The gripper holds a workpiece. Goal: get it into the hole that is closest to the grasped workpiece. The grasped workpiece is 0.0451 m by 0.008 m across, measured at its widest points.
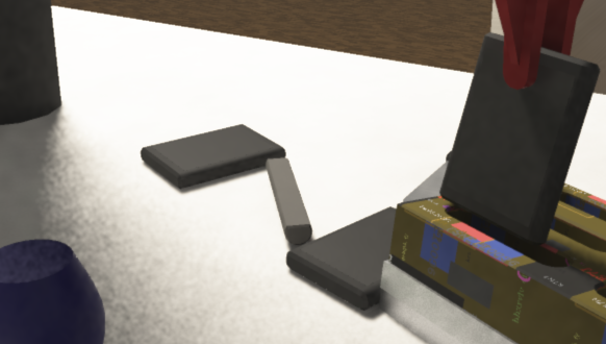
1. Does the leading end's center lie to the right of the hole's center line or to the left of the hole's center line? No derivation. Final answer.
Left
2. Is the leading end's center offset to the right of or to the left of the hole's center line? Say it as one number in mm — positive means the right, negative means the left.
-6.3
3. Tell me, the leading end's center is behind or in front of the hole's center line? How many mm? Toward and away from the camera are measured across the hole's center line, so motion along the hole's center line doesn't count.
Behind, 4.8 mm
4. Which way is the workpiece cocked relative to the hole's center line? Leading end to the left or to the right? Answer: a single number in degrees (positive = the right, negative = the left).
-6.4
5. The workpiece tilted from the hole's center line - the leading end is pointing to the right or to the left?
Left
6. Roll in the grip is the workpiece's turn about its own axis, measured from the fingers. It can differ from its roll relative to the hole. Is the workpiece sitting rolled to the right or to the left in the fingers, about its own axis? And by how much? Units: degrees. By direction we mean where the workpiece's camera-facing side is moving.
Left, 0.2 degrees
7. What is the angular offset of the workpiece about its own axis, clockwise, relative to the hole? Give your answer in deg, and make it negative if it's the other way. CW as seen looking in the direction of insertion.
-1.0
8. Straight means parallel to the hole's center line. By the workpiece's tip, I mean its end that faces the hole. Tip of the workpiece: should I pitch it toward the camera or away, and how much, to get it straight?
Away, 6.7°
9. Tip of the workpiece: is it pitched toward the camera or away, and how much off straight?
Toward, 6.7°
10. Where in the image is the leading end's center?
(488, 219)
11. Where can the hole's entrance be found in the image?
(505, 234)
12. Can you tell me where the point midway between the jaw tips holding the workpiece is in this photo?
(534, 83)
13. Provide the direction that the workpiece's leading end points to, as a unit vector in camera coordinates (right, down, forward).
[-0.25, 0.95, 0.18]
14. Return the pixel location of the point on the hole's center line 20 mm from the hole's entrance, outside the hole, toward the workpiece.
(516, 177)
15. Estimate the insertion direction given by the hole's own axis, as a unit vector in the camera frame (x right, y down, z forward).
[-0.12, 0.95, 0.28]
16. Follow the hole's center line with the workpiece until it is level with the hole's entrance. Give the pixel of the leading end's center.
(488, 225)
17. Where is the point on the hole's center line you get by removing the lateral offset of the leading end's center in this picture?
(507, 228)
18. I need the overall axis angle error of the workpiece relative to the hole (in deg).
9.2 degrees
